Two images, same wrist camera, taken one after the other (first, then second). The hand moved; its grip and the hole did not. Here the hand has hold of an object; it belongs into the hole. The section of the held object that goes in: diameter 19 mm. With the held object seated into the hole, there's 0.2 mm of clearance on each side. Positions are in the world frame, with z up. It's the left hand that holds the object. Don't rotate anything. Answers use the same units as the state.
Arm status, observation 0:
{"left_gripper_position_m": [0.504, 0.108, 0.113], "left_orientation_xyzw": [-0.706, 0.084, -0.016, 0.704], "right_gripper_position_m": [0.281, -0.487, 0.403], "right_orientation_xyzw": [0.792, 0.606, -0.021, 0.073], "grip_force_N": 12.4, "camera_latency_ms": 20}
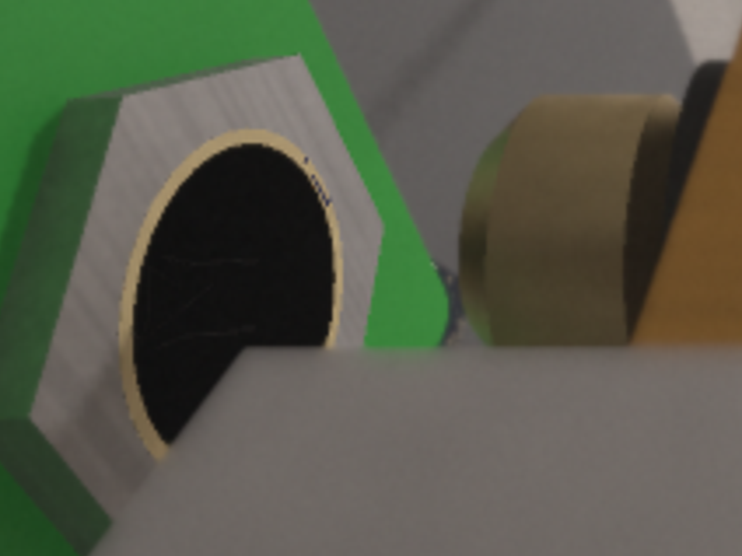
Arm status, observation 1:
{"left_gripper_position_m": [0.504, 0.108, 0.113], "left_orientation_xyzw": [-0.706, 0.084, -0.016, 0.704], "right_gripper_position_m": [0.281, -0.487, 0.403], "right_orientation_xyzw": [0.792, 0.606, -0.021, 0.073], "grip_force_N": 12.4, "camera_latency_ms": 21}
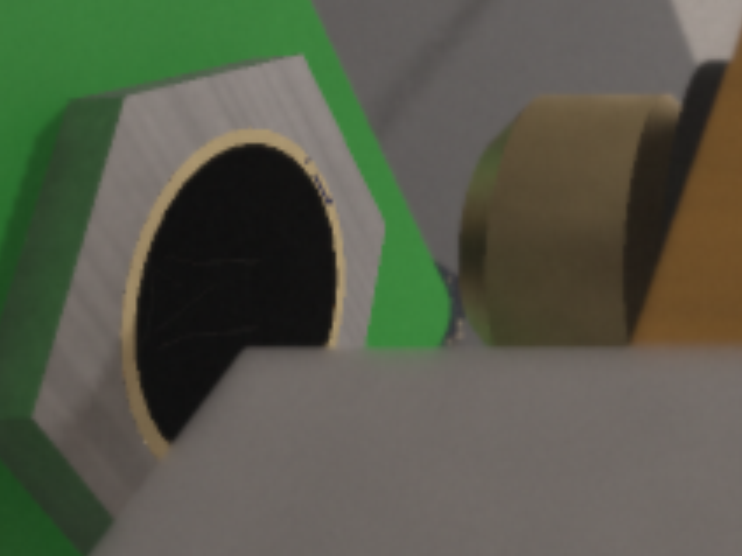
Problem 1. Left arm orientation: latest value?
[-0.706, 0.084, -0.016, 0.704]
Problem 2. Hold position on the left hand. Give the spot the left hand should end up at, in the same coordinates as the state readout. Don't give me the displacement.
[0.504, 0.108, 0.113]
